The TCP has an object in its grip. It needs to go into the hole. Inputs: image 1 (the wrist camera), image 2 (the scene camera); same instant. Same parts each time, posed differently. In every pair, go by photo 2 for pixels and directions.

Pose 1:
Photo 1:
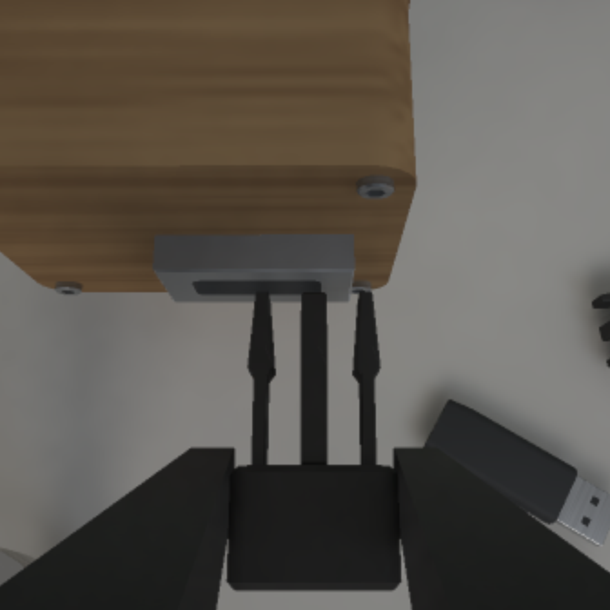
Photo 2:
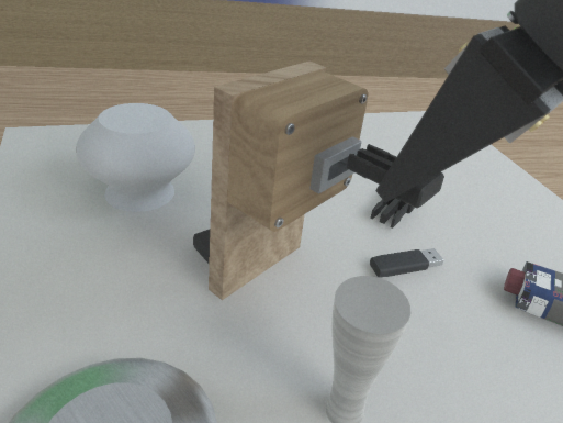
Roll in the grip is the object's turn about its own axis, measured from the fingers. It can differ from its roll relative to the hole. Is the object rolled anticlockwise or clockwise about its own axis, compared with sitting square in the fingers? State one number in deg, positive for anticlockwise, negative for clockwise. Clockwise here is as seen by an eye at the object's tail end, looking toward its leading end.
0

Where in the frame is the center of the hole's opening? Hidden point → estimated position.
(341, 167)

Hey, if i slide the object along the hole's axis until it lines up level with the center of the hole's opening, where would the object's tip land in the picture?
(353, 153)

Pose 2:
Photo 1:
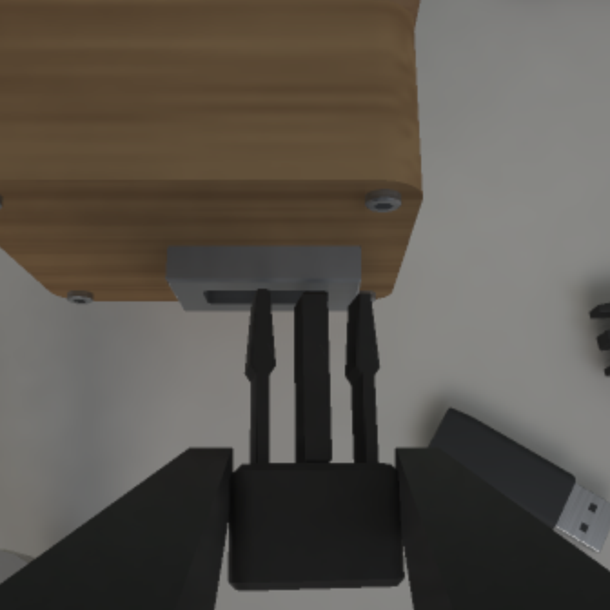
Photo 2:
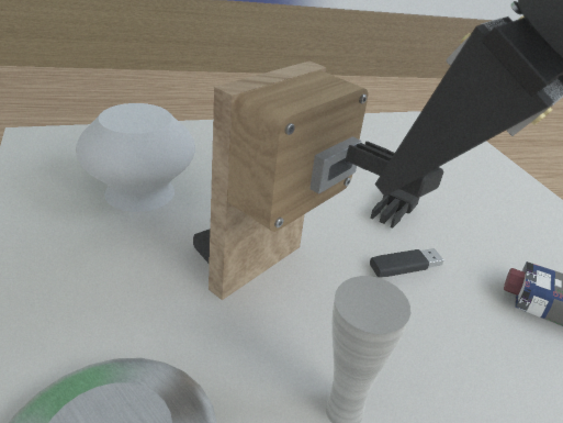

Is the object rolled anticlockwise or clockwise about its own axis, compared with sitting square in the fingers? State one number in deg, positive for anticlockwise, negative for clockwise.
-11

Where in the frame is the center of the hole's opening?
(341, 167)

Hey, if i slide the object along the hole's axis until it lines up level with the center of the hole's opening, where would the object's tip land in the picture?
(352, 148)

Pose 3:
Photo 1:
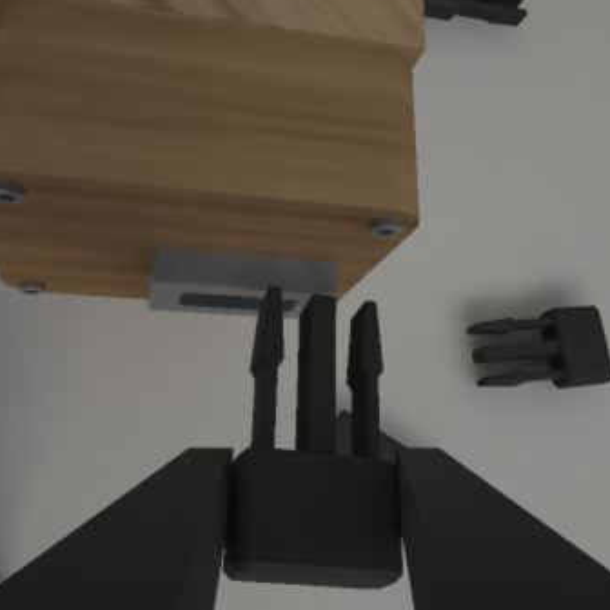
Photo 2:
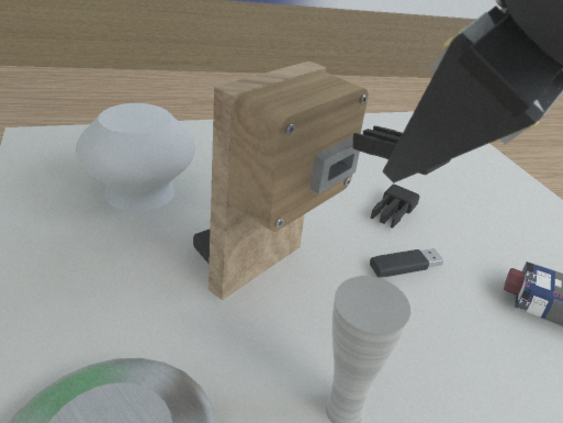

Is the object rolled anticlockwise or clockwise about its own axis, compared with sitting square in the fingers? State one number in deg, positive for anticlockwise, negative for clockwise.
-16

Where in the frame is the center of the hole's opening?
(341, 167)

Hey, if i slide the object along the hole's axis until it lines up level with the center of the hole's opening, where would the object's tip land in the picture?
(358, 134)
